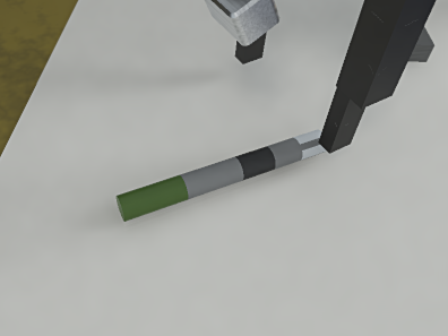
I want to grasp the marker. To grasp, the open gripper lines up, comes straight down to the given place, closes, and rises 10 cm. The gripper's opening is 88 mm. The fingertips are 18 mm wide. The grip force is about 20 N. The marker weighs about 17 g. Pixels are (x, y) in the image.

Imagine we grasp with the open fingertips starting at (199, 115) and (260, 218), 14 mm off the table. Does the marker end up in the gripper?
No
